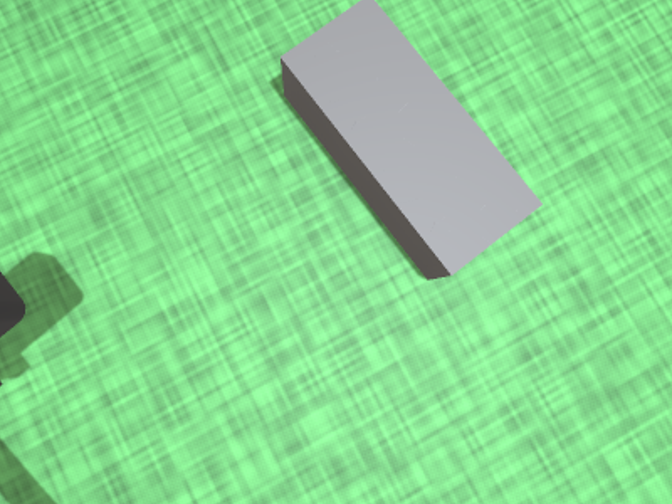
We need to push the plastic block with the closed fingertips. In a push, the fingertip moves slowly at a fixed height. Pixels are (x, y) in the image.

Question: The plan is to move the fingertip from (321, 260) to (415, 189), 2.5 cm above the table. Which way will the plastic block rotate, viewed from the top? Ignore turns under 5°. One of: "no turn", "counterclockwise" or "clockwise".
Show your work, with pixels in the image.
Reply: In the image, it goes mostly right.
The center of mass is at (400, 144).
The push's line passes below the center of mass.
Pushing right, below the center of mass, turns it counterclockwise.
Answer: counterclockwise
